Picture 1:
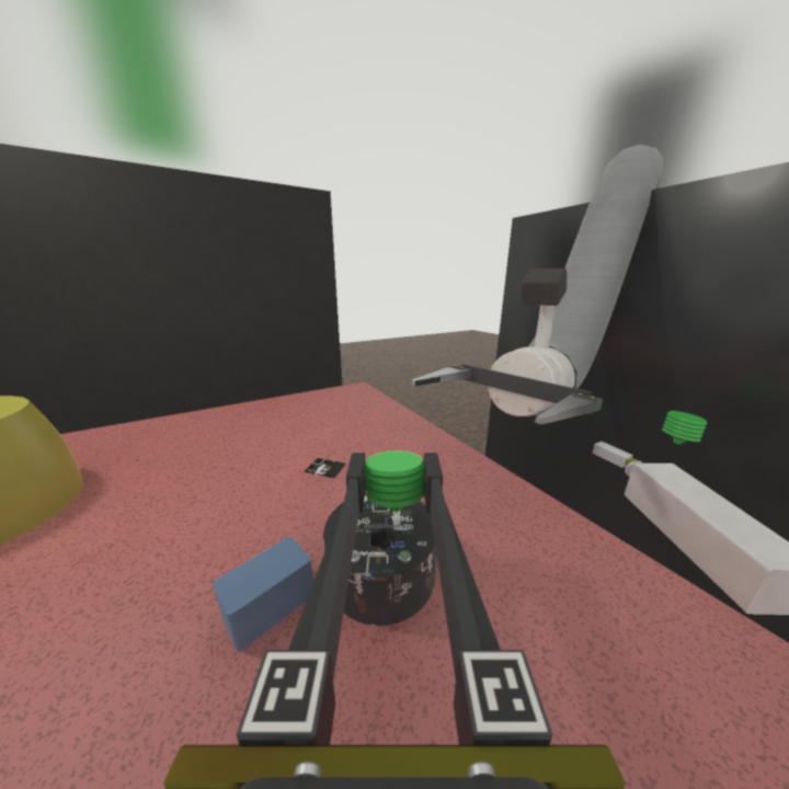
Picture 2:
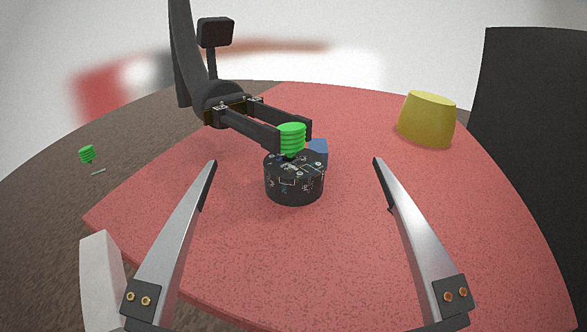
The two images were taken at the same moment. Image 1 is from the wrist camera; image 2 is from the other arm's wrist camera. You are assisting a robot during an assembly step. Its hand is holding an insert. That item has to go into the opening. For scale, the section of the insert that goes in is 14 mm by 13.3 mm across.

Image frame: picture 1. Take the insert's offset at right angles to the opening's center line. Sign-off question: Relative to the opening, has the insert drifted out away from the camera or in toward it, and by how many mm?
Out away from the camera, 11.8 mm
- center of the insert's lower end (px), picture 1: [395, 508]
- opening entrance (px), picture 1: [381, 537]
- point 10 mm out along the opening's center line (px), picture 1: [381, 523]
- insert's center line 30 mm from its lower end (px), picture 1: [394, 464]
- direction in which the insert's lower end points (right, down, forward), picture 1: [0.04, 0.94, 0.35]
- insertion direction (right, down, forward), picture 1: [0.00, 0.94, 0.35]
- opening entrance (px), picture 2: [288, 158]
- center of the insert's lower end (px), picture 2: [290, 156]
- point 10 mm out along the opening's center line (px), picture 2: [288, 150]
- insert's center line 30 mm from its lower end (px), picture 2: [291, 128]
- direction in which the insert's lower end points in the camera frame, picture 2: [-0.04, 0.86, 0.51]
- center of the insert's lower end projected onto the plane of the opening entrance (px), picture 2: [290, 165]
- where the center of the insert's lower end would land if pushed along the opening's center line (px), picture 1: [395, 522]
